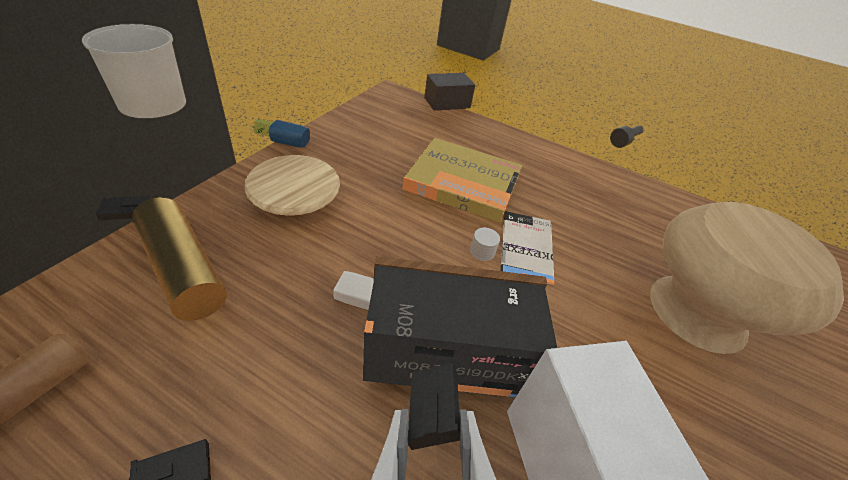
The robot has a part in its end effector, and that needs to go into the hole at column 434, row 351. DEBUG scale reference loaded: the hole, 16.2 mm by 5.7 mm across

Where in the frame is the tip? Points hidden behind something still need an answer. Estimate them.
(434,371)
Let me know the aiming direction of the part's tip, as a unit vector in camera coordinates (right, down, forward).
[0.03, -0.51, 0.86]
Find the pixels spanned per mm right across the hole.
2.4
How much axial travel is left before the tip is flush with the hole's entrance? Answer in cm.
1.53 cm
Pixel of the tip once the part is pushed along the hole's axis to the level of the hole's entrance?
(435,334)
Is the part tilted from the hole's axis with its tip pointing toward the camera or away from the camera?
away
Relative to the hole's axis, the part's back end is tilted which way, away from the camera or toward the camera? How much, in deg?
13.4° toward
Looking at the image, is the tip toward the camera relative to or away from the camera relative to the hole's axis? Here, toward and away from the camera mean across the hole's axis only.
toward
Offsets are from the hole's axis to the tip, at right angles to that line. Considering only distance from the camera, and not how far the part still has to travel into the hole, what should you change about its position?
Move it farther from the camera
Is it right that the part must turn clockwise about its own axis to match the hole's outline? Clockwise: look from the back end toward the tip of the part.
yes
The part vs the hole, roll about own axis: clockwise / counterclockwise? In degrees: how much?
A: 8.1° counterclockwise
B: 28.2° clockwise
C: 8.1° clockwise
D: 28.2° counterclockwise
D
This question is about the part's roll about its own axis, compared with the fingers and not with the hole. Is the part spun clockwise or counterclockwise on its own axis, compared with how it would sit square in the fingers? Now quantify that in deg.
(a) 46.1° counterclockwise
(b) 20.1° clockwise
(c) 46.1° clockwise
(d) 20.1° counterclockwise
d
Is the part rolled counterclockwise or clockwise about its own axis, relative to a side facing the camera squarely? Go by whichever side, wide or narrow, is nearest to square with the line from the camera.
counterclockwise
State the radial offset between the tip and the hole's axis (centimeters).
1.25
